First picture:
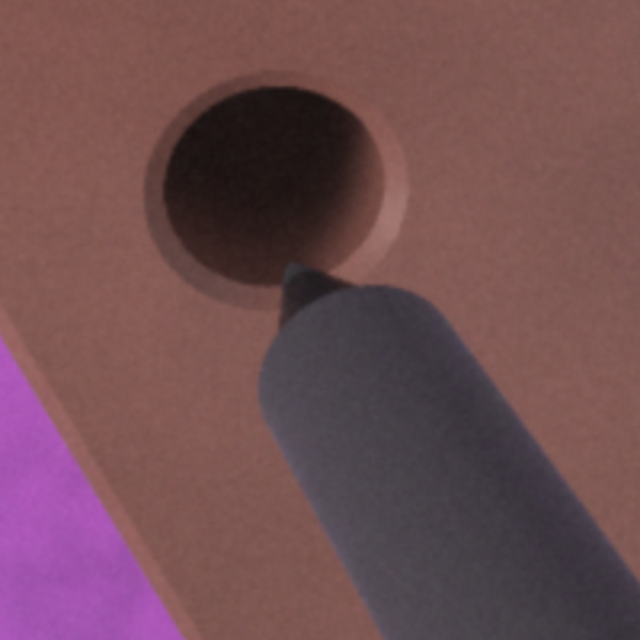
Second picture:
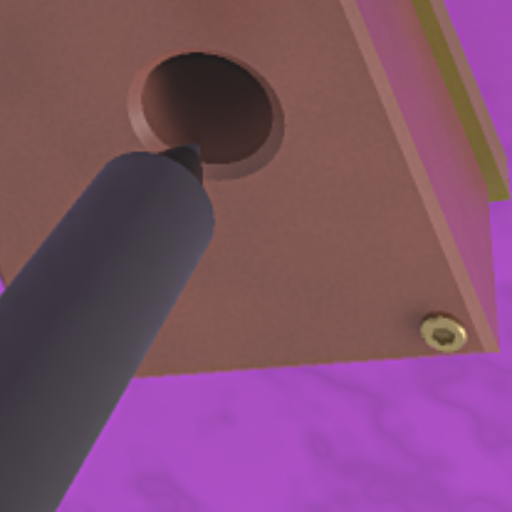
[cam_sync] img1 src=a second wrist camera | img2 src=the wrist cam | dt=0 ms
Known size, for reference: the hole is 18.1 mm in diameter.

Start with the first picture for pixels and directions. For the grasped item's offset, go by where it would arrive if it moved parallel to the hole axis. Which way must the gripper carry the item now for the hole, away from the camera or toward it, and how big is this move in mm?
Toward the camera, 2.8 mm.

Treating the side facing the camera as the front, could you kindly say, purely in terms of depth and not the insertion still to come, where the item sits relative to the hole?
Behind it

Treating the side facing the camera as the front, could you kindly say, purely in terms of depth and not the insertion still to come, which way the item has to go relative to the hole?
Toward the front

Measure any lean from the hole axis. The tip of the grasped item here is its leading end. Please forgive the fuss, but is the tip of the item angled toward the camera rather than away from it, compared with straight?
Yes

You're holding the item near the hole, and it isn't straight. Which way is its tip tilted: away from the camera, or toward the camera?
toward

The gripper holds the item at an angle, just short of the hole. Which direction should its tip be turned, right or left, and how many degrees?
Right, 4.3 degrees

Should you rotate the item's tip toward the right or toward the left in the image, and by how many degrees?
Toward the right, 4.3°

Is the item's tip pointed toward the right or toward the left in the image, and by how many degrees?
Toward the left, 4.3°

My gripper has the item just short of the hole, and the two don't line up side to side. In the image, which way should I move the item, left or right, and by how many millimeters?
Right, 1.3 mm

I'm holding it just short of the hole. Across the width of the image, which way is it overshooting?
To the left.

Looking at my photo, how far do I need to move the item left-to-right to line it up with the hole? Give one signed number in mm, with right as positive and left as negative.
+1.3 mm
